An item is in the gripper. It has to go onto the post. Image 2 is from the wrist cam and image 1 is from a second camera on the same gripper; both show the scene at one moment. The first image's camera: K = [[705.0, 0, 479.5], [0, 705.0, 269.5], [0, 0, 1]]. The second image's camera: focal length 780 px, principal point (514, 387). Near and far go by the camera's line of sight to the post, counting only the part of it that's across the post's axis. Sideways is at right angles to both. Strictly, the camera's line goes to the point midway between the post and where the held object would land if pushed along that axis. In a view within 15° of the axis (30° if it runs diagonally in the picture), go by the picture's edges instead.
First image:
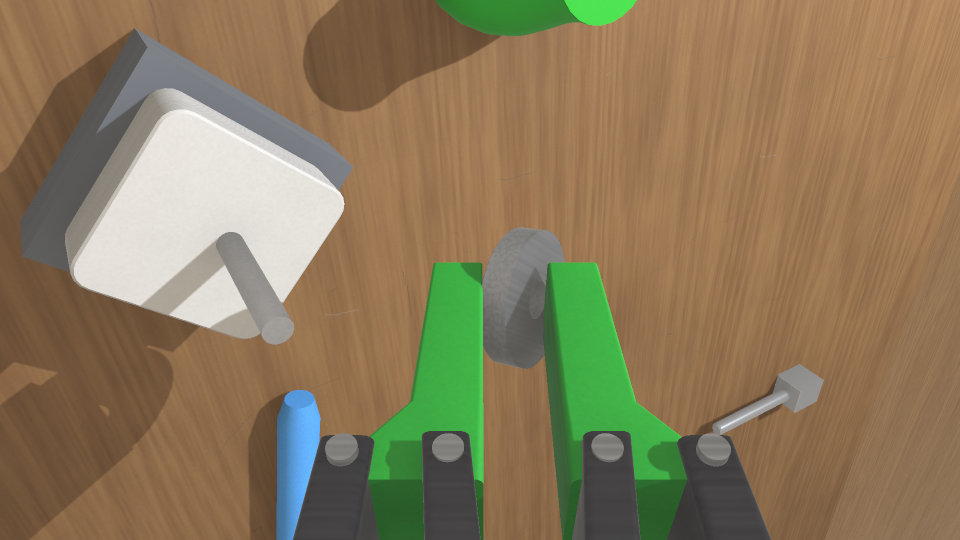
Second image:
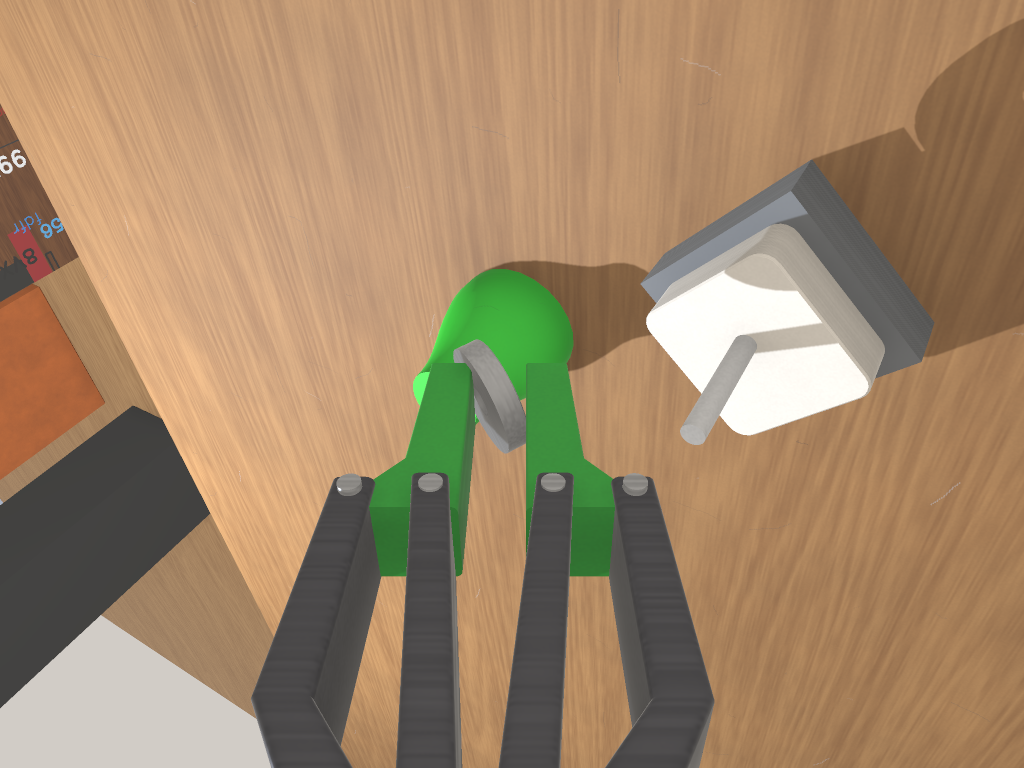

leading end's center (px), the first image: (511, 295)
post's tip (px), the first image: (278, 330)
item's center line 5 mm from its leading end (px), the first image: (534, 299)
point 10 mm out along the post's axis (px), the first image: (295, 361)
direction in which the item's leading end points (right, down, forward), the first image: [-0.87, -0.14, 0.48]
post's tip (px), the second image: (692, 434)
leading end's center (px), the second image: (501, 391)
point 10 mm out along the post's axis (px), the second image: (675, 463)
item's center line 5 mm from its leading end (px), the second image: (483, 400)
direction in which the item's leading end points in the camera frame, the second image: [0.87, -0.44, 0.23]
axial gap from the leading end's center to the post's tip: 11 mm
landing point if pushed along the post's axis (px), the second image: (523, 365)
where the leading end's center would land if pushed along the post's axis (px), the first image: (485, 270)
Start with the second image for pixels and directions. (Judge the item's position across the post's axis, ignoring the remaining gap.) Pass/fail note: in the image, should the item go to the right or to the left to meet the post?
To the right
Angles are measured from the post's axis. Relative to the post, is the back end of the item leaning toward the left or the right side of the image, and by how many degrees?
Toward the left side, 25 degrees
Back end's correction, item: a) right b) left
a
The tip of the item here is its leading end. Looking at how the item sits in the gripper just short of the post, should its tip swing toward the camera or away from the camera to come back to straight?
Its tip should swing 21° away from the camera.
